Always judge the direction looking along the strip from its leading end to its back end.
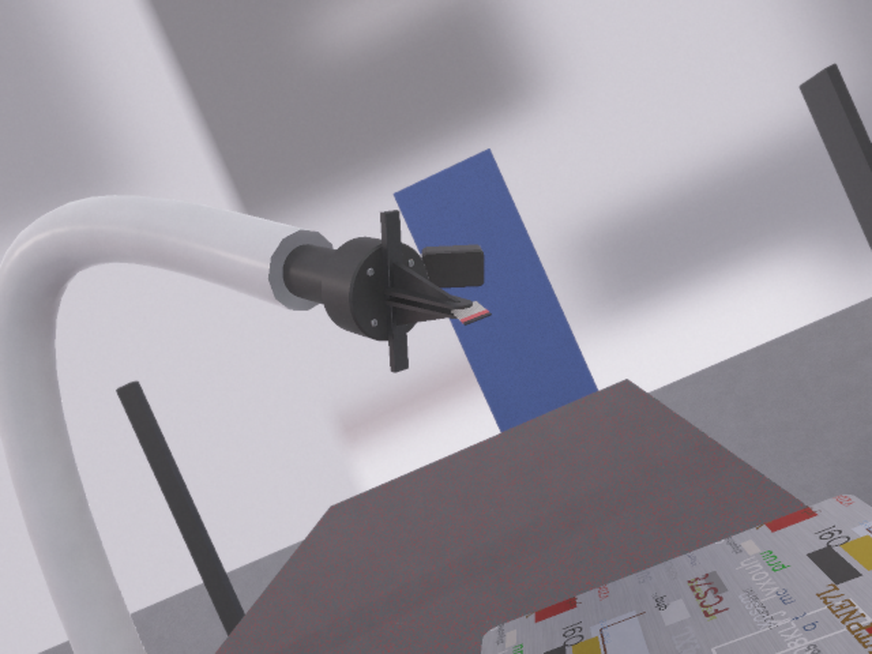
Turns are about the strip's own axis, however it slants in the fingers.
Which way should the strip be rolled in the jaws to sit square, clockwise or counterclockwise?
clockwise
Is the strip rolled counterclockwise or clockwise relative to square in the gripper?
counterclockwise
